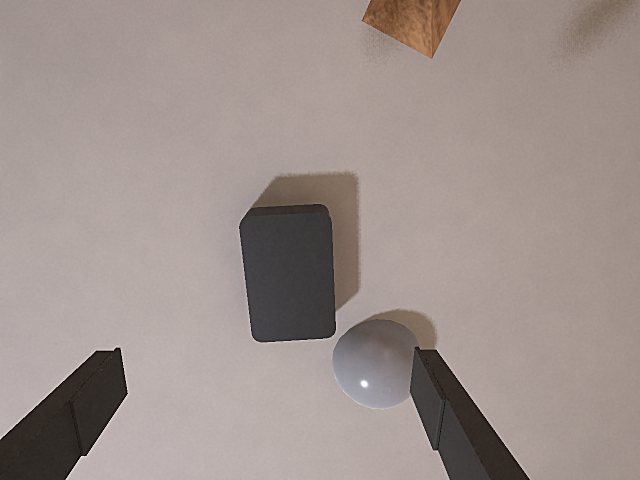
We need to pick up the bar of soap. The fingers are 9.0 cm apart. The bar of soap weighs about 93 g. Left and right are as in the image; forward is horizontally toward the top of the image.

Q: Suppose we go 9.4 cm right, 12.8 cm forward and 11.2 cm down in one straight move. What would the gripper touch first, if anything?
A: Nothing
